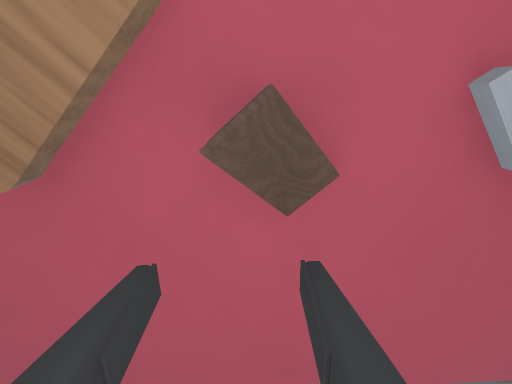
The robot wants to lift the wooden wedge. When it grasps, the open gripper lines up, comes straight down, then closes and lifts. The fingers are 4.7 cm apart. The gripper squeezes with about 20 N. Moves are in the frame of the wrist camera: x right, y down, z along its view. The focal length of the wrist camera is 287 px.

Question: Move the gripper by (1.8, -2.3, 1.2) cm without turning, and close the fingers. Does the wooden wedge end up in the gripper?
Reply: No.
